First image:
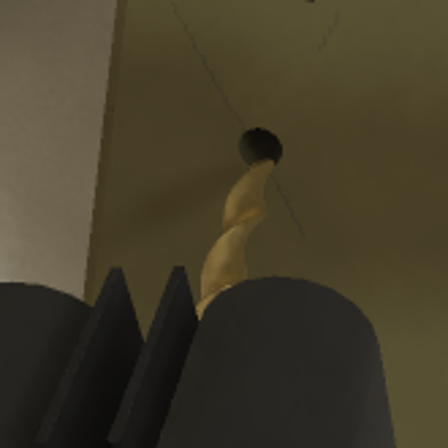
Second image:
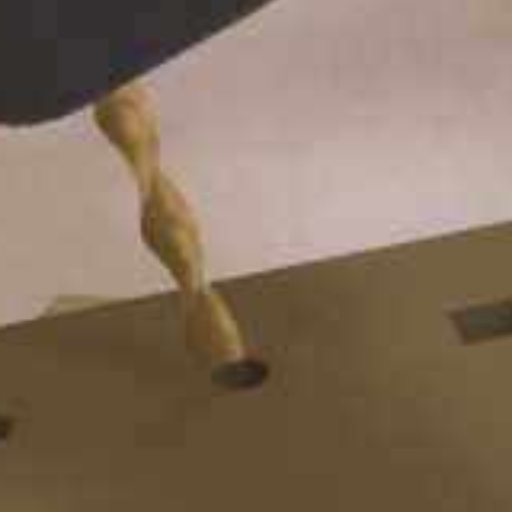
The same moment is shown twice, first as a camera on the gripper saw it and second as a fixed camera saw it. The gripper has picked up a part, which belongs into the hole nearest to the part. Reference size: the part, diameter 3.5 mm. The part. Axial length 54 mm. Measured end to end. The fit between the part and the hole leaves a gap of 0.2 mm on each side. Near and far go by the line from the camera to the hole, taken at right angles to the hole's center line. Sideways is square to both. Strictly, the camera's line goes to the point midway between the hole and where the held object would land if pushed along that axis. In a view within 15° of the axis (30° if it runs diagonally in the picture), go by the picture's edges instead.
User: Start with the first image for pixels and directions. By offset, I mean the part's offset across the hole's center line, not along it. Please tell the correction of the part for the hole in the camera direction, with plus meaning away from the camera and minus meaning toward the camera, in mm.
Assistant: -1.1 mm
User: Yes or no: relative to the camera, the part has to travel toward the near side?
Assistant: Yes
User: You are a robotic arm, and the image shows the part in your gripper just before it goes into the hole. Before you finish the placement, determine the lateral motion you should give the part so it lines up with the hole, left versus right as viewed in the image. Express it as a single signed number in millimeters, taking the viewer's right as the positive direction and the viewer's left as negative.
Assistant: -0.8 mm
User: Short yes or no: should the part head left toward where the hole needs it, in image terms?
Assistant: Yes
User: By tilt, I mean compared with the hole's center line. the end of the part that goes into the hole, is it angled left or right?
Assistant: left
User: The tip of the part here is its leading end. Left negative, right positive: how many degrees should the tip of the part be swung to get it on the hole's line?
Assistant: 6°
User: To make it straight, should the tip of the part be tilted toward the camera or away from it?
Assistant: The tip should be tilted 10° away from the camera.
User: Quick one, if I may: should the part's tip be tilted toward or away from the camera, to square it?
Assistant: Away
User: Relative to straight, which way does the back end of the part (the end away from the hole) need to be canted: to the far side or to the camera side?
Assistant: Camera side
